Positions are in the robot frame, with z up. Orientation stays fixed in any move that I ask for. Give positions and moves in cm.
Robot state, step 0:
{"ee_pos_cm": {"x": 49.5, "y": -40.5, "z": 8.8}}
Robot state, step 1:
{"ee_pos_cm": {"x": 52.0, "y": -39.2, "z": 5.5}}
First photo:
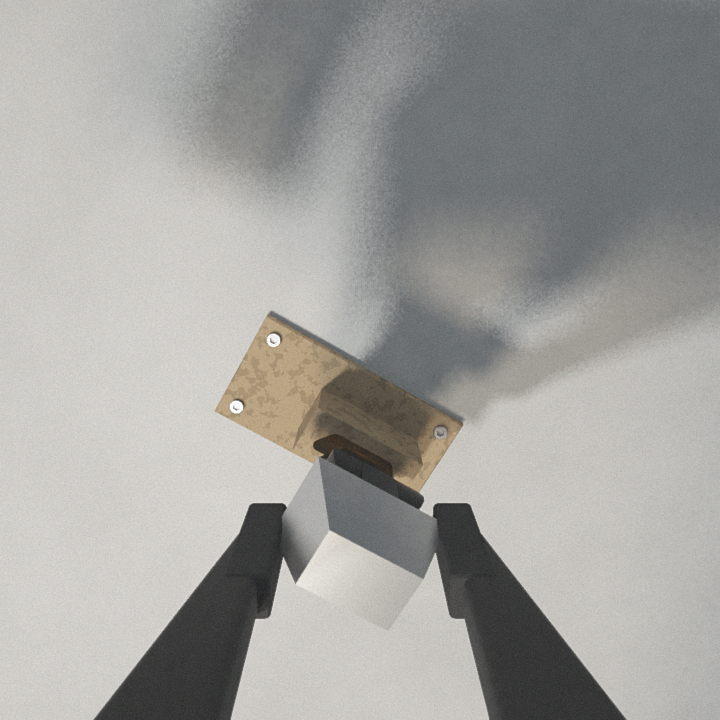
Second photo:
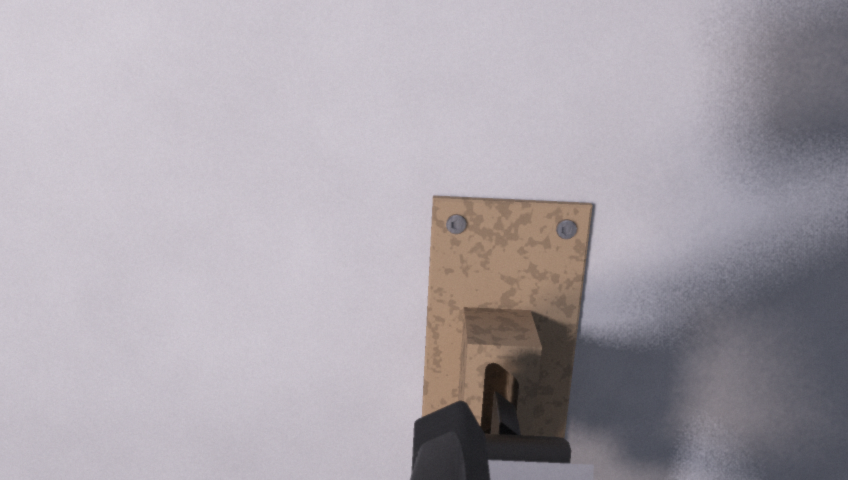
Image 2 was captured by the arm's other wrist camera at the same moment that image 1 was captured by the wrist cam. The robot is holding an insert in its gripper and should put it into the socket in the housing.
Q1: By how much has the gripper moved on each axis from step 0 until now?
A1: {"x": 2.5, "y": 1.3, "z": -3.3}
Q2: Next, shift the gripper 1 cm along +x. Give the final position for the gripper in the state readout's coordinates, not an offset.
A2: {"x": 53.0, "y": -39.2, "z": 5.5}
